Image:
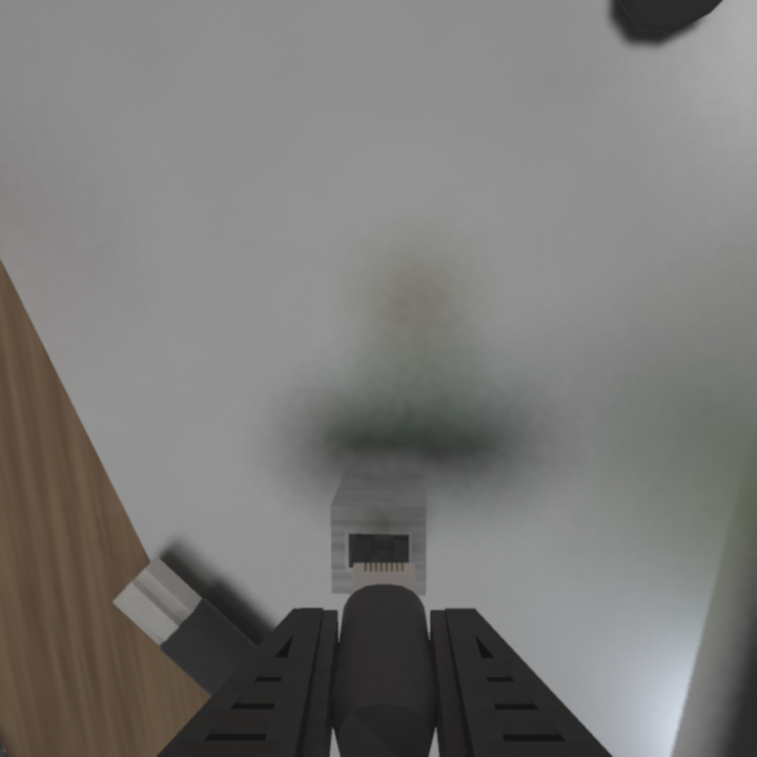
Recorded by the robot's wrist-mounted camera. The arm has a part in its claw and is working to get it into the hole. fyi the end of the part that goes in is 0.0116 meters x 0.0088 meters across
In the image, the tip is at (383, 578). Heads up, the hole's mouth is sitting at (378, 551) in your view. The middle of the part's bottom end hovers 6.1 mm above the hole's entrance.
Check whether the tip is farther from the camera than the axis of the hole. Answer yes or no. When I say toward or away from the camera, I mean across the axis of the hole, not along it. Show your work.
Tip at (383, 578), hole at (378, 551)
Gap along the axis ≈ 6.1 mm
Pushed straight in, it lands at (385, 565)
Its miss has a component of 12.7 px farther from the camera
Scale that way ≈ 4.69 px/mm
Offset = 12.7 / 4.69 = 2.7 mm
Answer: yes
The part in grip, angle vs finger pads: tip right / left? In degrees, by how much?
0°
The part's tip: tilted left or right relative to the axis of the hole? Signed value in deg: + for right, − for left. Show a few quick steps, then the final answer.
Tip at (383, 578)
30 mm back along its center line: (384, 671)
If it were straight, that would be at (373, 671)
The difference has a component of 10.5 px right
At about 6.93 px/mm, that's 10.5 / 6.93 = 1.5 mm
Its back end leans asin(1.5 / 30) = 3° that way, so its tip points left
Answer: -3
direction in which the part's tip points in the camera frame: [0.01, -0.12, 0.99]
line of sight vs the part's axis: 25°
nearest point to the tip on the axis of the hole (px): (376, 564)
